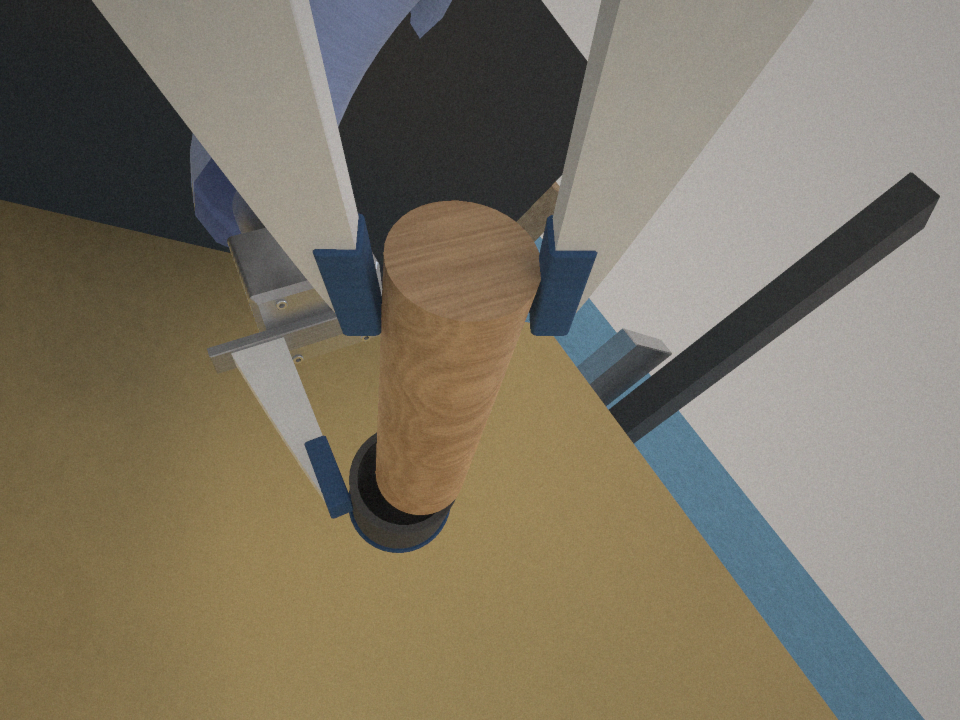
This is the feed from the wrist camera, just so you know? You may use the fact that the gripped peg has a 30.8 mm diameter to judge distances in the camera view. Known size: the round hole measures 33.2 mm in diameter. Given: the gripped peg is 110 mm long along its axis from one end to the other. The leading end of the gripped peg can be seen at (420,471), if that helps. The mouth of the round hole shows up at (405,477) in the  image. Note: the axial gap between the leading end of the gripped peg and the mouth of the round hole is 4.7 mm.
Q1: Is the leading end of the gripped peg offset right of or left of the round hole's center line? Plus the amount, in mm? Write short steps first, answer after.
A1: Tip at (420,471), round hole at (405,477)
Gap along the axis ≈ 4.7 mm
Pushed straight in, it lands at (419,474)
Its miss has a component of 14.2 px right
Scale that way ≈ 2.83 px/mm
Offset = 14.2 / 2.83 = 5.0 mm
Final answer: right, 5.0 mm

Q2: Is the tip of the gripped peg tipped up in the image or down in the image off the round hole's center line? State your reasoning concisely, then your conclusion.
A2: Tip at (420,471)
50 mm back along its center line: (434,403)
If it were straight, that would be at (435,424)
The difference has a component of 21.2 px up in the image
At about 3.43 px/mm, that's 21.2 / 3.43 = 6.2 mm
Its back end leans asin(6.2 / 50) = 7° that way, so its tip points down in the image
Final answer: down
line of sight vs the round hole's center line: 14 degrees
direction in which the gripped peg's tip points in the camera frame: [-0.16, 0.53, 0.83]
